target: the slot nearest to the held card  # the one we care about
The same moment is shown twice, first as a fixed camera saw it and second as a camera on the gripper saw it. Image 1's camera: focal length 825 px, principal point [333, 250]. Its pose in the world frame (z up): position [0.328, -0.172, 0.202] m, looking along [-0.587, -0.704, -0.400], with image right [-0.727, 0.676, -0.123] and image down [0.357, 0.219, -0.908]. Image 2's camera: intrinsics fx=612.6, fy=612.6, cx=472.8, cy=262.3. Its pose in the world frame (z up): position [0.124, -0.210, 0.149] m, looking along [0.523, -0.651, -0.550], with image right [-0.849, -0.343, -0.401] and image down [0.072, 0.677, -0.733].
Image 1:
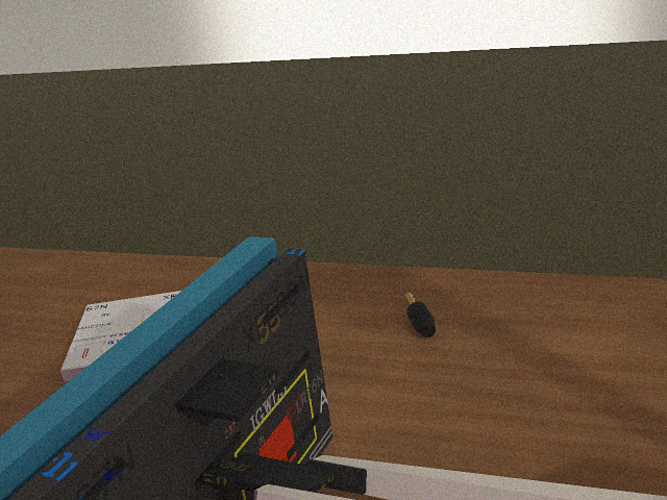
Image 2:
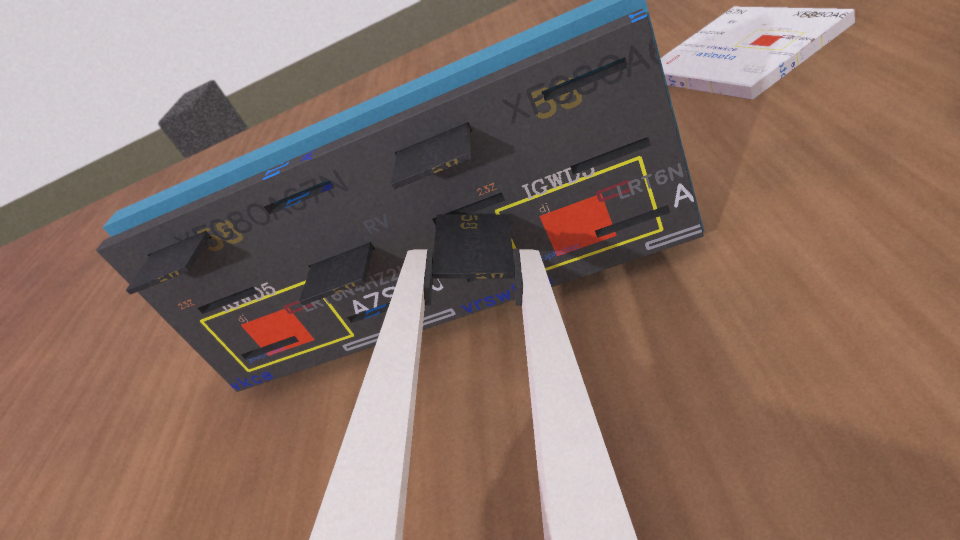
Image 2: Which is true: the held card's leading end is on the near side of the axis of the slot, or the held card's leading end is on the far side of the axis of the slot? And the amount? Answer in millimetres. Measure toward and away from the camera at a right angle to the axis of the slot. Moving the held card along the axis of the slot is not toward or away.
Far side, 2.1 mm
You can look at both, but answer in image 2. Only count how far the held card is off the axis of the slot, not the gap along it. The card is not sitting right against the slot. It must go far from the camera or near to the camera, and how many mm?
Near to the camera, by 2.1 mm.
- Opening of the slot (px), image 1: [218, 459]
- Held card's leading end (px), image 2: [472, 216]
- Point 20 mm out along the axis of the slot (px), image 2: [468, 244]
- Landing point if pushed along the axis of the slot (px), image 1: [221, 465]
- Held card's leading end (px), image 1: [224, 466]
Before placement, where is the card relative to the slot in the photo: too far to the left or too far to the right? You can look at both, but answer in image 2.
It's too far to the right.
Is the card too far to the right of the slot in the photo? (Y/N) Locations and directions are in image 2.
Y
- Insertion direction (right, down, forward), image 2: [-0.01, -0.60, 0.80]
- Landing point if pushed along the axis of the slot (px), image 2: [472, 215]
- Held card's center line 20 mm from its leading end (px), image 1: [282, 478]
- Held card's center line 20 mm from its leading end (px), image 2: [473, 251]
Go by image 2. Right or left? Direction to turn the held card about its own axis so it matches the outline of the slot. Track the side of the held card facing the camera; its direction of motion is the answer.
Left
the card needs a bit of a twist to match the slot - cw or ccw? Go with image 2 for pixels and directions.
ccw
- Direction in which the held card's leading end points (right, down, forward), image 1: [-0.90, -0.07, 0.43]
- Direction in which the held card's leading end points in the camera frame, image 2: [-0.01, -0.60, 0.80]
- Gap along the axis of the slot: 1.1 mm
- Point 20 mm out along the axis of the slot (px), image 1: [277, 471]
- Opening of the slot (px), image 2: [468, 209]
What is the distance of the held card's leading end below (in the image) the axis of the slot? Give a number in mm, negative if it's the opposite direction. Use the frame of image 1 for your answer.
1.4
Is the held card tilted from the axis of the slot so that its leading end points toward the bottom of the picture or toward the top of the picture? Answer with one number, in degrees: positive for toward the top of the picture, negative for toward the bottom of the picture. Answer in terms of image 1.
0
